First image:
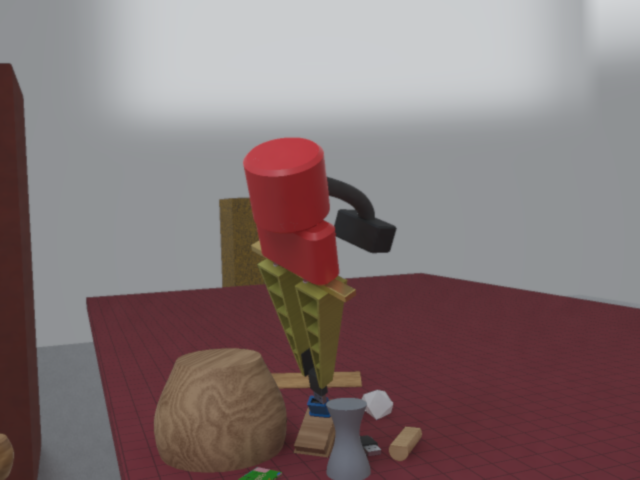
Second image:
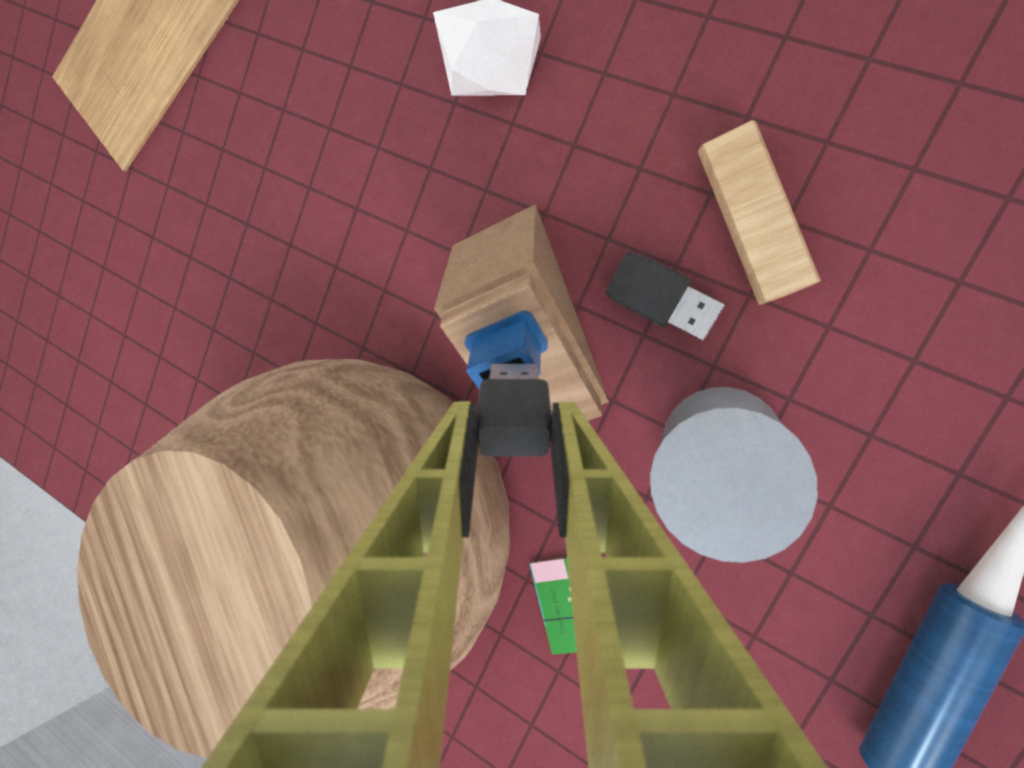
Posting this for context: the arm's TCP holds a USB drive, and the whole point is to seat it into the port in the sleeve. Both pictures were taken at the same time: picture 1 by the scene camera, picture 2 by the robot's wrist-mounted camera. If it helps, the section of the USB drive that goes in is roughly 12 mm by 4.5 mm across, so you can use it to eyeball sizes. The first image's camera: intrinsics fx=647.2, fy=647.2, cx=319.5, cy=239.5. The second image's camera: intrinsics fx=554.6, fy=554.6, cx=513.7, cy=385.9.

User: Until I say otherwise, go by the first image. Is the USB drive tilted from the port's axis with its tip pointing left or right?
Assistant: Left

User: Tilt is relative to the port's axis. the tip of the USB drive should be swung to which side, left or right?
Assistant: right

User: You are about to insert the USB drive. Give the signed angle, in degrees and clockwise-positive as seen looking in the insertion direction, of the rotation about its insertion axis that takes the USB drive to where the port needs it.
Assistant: -27.6°

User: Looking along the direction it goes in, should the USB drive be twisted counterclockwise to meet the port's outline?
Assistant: Yes.

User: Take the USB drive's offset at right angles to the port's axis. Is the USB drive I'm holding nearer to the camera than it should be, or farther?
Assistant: It's nearer than it should be.

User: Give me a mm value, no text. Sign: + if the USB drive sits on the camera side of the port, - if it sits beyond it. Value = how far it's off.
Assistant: 1.9

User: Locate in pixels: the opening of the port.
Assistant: (317, 401)

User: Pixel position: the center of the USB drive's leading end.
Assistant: (320, 399)

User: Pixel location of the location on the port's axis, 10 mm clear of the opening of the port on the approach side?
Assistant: (314, 394)

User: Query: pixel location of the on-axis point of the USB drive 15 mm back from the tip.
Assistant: (318, 387)

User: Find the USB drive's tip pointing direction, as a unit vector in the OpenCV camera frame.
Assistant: [0.11, 0.83, 0.55]

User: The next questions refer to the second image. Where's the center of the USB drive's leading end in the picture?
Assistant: (514, 371)

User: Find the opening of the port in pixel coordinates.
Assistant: (503, 372)

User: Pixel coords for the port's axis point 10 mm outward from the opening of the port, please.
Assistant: (501, 395)

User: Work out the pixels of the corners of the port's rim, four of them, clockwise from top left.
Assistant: (478, 373), (520, 356), (528, 370), (487, 386)

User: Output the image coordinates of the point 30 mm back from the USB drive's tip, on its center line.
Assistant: (514, 434)

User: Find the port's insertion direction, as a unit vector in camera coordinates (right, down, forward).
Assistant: [0.05, -0.62, 0.78]

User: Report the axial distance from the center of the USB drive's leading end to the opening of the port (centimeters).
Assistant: 0.20 cm

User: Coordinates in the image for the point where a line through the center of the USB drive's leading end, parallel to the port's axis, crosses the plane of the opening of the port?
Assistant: (514, 366)

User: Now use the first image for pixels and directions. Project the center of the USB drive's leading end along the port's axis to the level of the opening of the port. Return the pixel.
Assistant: (321, 401)
